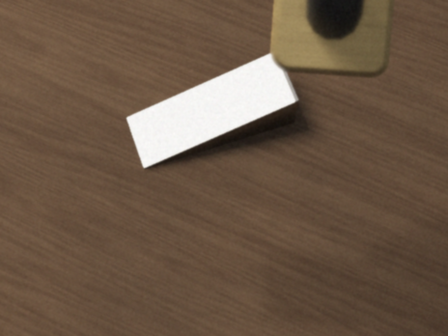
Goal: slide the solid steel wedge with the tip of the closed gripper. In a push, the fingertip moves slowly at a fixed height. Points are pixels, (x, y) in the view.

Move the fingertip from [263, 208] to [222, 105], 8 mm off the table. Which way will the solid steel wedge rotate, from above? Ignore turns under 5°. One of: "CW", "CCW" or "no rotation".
CW
